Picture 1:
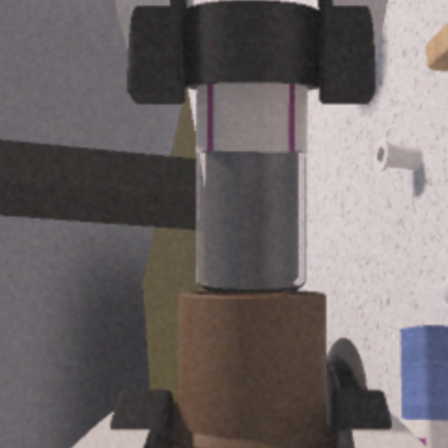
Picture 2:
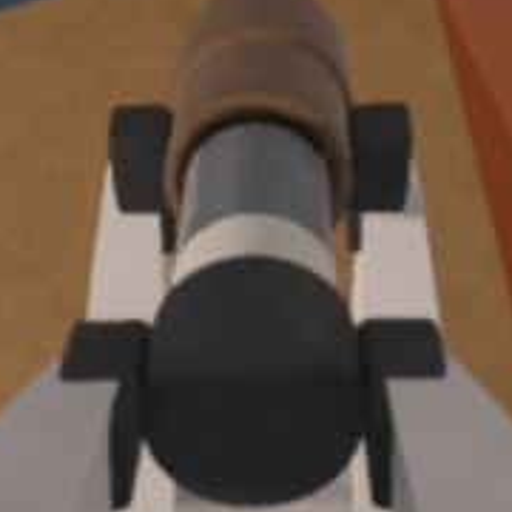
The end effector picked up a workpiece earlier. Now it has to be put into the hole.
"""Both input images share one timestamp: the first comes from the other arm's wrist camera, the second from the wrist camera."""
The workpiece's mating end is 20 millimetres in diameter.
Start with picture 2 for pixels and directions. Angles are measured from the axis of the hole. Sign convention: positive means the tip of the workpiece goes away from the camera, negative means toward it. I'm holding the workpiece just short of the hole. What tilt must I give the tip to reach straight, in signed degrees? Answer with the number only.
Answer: 6
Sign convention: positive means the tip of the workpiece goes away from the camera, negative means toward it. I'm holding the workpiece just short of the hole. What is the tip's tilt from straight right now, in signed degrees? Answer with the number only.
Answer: -6
